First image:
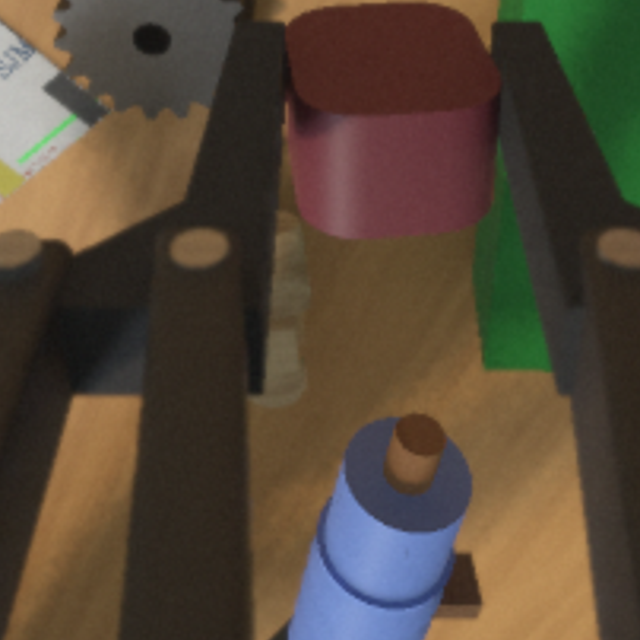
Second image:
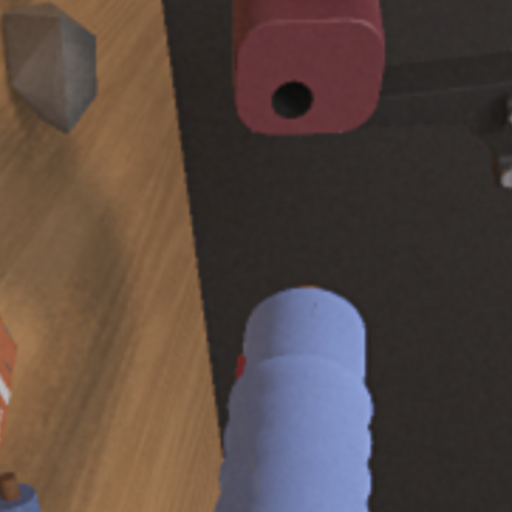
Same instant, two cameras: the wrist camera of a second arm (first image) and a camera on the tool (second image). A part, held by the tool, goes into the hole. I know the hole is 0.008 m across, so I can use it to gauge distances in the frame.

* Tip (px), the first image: (420, 434)
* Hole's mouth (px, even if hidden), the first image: (413, 155)
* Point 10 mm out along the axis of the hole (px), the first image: (411, 220)
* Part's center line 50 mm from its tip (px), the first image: (357, 627)
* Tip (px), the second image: (307, 303)
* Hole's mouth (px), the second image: (292, 100)
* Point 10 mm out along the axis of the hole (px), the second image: (295, 137)
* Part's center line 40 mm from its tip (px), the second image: (294, 480)
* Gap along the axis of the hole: 47.5 mm
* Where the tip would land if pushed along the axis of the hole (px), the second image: (292, 111)
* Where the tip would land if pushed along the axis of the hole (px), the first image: (432, 154)

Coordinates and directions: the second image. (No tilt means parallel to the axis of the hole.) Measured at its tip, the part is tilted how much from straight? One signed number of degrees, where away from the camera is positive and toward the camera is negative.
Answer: +10°

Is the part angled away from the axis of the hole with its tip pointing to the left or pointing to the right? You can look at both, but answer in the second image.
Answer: Right

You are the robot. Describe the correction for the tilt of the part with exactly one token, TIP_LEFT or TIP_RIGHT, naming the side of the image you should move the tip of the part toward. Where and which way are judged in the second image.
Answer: TIP_LEFT

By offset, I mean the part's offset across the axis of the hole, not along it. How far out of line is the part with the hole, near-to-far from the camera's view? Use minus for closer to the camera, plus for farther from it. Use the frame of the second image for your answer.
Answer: +2.3 mm

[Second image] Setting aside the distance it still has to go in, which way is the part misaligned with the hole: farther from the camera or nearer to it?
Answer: Farther
